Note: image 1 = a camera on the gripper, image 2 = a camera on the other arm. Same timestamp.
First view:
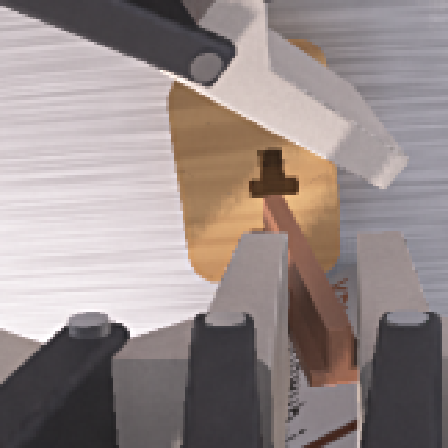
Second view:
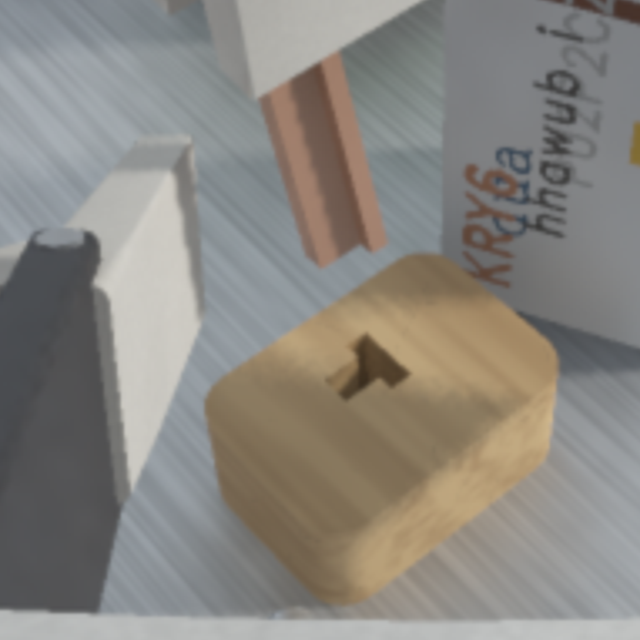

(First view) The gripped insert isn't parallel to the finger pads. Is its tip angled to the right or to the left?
left

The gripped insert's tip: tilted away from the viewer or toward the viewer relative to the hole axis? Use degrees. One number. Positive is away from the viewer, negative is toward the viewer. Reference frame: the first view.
5

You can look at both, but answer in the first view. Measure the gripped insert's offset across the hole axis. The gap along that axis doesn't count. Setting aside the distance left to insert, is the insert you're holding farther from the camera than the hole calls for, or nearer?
Nearer

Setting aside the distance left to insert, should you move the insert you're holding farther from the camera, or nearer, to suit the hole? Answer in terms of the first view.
Farther

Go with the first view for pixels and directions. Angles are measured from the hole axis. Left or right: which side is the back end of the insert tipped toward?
Right

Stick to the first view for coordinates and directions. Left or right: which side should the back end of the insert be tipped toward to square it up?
Left

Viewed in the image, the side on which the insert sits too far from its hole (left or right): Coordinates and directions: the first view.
Right

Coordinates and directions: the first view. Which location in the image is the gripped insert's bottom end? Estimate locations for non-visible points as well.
(272,217)

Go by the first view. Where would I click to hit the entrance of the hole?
(272,172)

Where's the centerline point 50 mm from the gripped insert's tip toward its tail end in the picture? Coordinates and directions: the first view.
(331,339)

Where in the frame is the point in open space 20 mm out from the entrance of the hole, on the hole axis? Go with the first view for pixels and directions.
(266,214)

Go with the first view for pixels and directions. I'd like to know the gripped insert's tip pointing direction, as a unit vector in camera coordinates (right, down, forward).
[-0.17, -0.37, 0.91]

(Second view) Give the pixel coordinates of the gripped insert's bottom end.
(341,247)

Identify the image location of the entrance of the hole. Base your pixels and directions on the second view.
(361,371)

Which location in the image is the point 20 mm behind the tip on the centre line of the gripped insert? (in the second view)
(303,112)

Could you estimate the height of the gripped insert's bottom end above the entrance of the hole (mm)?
24 mm

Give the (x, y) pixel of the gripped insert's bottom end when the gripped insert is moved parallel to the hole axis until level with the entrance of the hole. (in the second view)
(349,369)

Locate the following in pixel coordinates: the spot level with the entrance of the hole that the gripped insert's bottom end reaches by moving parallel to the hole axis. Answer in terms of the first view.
(278,166)

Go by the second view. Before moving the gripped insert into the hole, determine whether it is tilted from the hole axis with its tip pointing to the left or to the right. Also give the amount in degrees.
right, 9°
